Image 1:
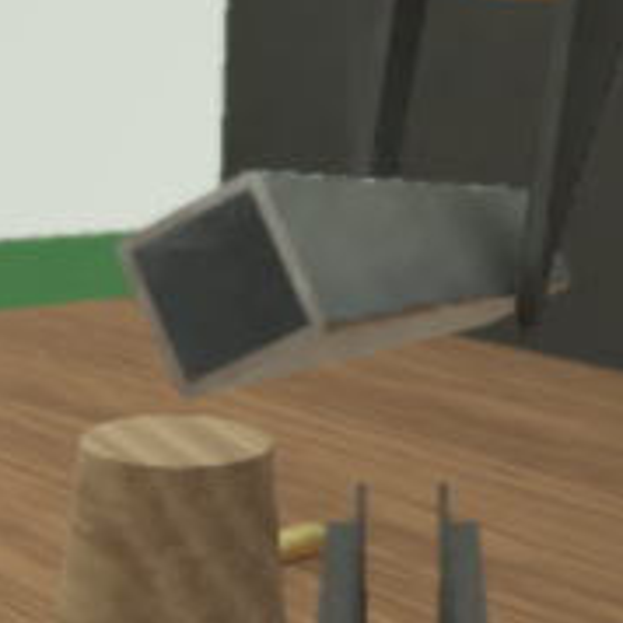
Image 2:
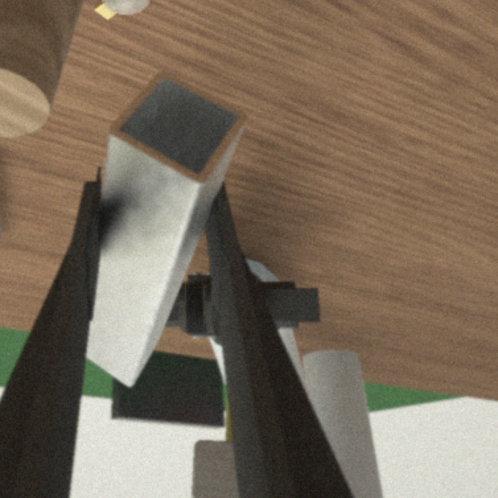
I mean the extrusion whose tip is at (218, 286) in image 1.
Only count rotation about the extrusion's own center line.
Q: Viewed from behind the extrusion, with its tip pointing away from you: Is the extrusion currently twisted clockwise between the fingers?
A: yes

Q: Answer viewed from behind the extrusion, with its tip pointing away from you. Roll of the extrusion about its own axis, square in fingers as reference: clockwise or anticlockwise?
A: clockwise

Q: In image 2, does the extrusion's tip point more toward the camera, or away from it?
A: away

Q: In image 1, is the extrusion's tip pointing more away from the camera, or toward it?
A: toward
